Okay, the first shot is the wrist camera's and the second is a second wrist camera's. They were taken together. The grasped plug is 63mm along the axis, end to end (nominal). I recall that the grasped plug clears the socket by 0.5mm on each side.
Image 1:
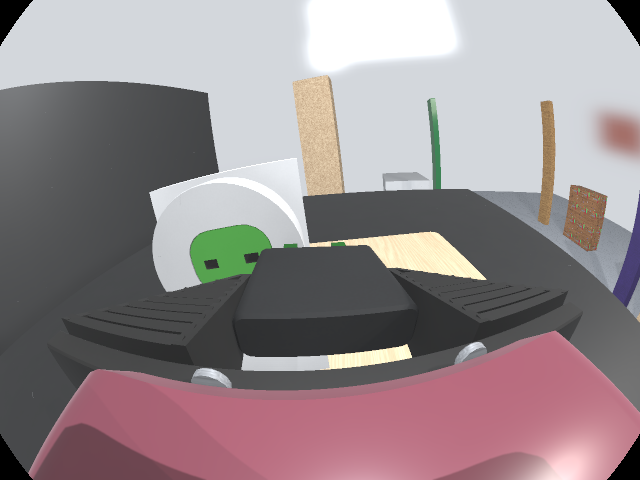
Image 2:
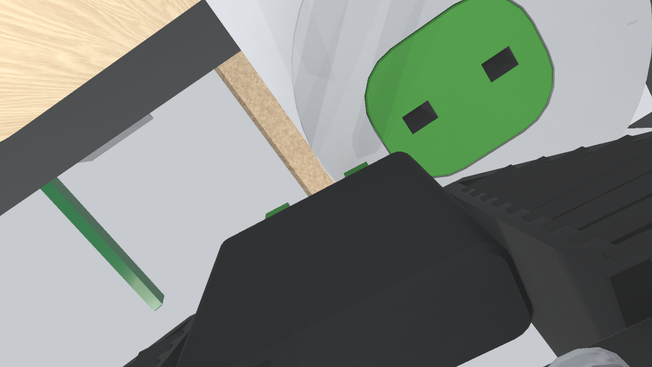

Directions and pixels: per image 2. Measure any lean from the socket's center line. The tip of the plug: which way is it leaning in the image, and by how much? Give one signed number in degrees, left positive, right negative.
4°

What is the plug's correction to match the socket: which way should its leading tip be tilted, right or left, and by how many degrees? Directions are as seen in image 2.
Right, 4 degrees

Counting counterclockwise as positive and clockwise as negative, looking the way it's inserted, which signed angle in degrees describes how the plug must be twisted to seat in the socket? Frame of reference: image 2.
7°

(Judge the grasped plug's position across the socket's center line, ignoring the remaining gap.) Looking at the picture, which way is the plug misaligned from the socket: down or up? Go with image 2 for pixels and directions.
Down

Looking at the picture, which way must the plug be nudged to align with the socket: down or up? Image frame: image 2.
Up

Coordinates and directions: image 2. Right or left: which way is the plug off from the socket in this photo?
It's off to the left.
